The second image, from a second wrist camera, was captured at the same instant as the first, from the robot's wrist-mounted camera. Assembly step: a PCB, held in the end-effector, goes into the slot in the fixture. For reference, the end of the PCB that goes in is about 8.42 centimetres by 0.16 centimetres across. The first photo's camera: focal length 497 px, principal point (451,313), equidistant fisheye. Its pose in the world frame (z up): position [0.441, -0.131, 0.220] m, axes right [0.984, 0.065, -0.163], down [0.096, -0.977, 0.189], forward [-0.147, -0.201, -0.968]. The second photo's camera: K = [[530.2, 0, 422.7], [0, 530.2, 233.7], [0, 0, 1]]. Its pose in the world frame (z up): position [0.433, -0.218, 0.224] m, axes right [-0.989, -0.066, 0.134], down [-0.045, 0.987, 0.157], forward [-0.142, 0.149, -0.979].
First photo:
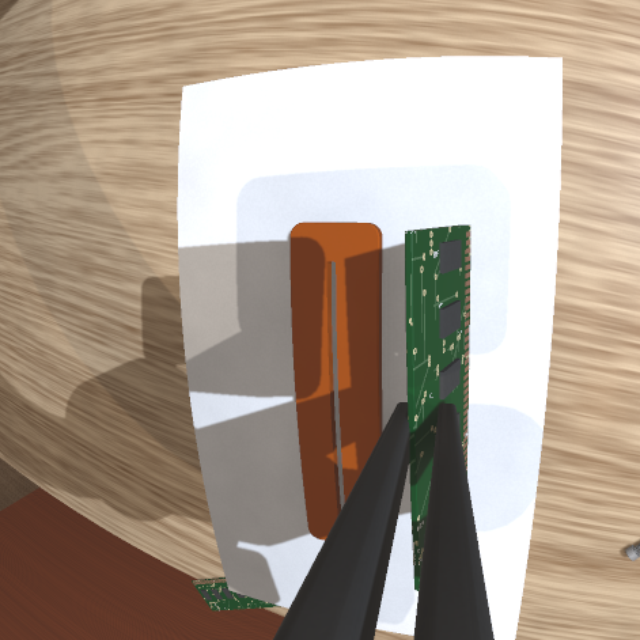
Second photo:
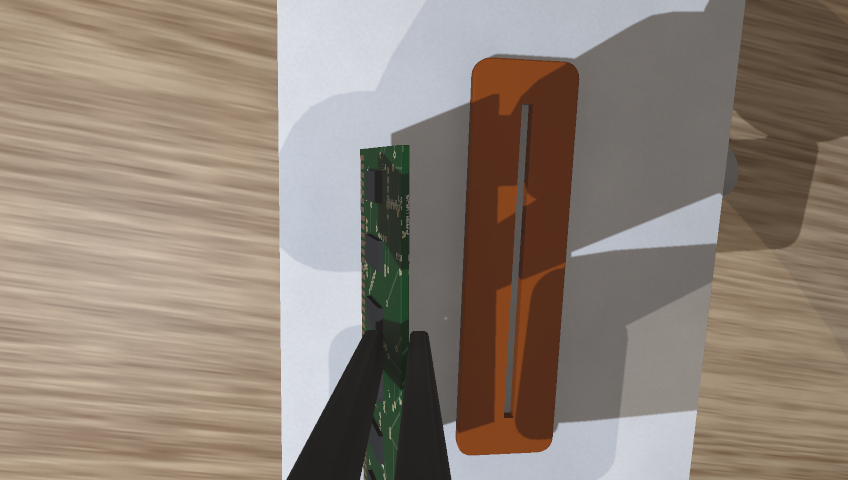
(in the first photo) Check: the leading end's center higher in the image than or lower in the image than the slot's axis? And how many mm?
higher, 10.8 mm
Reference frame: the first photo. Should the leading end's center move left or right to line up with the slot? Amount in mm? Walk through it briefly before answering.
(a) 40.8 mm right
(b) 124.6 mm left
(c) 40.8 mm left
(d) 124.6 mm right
Leading end at (466,387), slot at (334,403)
Gap along the axis ≈ 7.5 mm
Pushed straight in, it lands at (469,378)
Its miss has a component of 137.2 px right
Scale that way ≈ 3.36 px/mm
Offset = 137.2 / 3.36 = 40.8 mm
=> c
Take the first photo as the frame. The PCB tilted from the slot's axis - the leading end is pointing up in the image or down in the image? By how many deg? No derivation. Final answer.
up, 1 deg
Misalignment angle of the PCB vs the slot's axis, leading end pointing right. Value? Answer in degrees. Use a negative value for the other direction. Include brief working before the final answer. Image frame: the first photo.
Leading end at (466,387)
30 mm back along its center line: (420,434)
If it were straight, that would be at (446,434)
The difference has a component of 27.2 px left
At about 4.72 px/mm, that's 27.2 / 4.72 = 5.8 mm
Its rear end leans asin(5.8 / 30) = 11° that way, so its leading end points right
=> 11
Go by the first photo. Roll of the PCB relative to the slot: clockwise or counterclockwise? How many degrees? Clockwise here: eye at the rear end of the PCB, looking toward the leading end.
counterclockwise, 1 deg
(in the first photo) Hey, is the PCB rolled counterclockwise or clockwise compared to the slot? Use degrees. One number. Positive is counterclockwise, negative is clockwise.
1
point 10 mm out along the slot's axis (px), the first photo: (321,416)
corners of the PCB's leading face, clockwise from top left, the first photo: (464,232), (471,232), (466,513), (461,511)
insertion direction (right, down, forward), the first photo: [0.16, -0.19, 0.97]
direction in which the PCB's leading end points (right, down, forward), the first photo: [0.35, -0.20, 0.92]
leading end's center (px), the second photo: (364,322)
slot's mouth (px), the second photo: (517,268)
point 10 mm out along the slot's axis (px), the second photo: (530,277)
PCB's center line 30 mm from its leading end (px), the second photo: (398,367)
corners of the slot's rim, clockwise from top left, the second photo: (521,106), (532,107), (513,414), (503,415)
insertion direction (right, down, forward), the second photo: [-0.13, -0.16, 0.98]
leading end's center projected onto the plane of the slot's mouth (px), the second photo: (364,313)
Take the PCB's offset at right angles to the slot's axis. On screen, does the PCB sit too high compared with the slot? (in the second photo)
No
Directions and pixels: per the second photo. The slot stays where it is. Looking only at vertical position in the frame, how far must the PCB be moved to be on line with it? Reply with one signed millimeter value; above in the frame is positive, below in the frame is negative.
+10.8 mm
